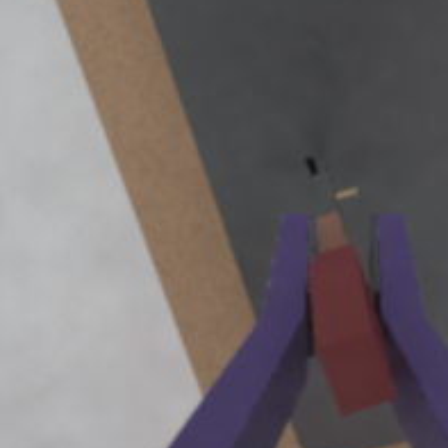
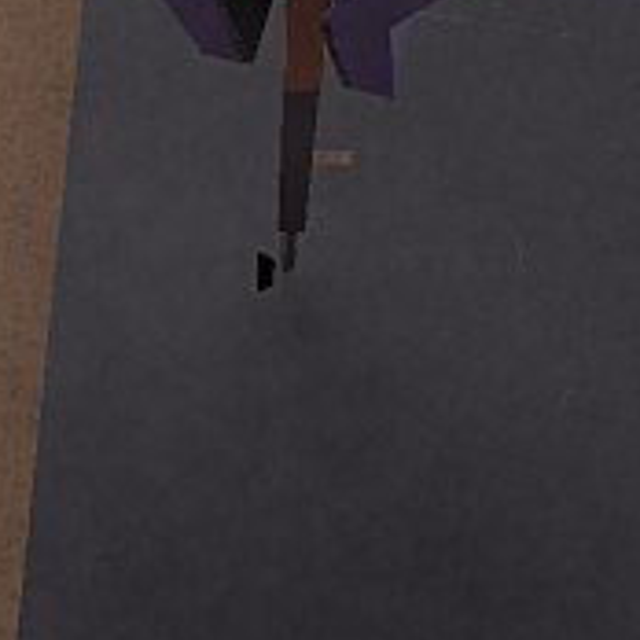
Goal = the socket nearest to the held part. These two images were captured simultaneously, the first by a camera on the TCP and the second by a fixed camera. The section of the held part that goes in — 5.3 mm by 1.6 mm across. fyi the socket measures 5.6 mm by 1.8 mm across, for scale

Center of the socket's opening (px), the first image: (312, 167)
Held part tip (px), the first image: (323, 169)
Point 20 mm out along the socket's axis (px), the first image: (310, 194)
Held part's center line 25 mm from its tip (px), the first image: (329, 204)
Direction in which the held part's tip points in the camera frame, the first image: [-0.07, -0.25, 0.97]
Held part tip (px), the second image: (288, 257)
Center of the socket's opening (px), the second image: (265, 271)
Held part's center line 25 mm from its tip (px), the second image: (296, 144)
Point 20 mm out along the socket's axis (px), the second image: (259, 183)
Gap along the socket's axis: 3.7 mm
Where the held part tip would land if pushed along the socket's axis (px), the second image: (289, 273)
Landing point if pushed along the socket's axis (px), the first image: (323, 164)
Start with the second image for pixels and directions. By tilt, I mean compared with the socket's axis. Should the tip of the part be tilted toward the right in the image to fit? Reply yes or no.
yes
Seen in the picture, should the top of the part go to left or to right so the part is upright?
left
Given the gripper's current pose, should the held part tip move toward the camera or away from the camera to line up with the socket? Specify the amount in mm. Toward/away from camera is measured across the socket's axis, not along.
Away, 0.5 mm
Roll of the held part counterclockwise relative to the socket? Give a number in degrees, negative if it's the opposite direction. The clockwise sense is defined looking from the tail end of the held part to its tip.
3
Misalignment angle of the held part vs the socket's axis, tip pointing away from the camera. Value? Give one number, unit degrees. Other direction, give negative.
0
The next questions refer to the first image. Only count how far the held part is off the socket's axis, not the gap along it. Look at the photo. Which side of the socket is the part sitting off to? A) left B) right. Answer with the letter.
B
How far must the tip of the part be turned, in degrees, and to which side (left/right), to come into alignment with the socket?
4 degrees, right
